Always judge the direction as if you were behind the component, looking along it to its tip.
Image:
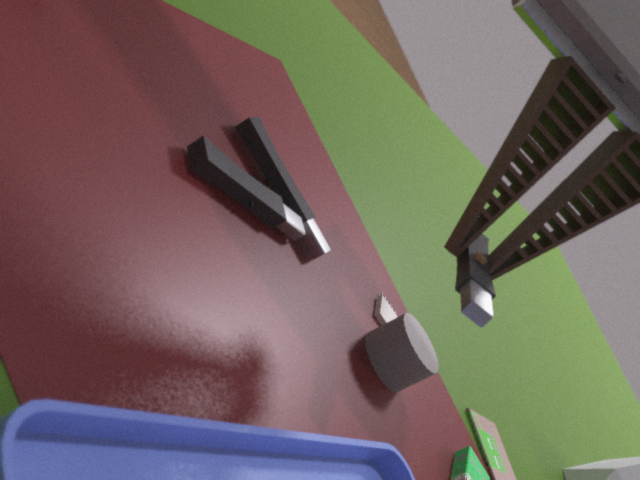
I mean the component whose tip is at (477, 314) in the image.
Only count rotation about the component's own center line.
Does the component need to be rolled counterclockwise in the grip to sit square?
yes

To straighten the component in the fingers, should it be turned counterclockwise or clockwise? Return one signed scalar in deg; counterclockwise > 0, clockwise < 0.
7.1
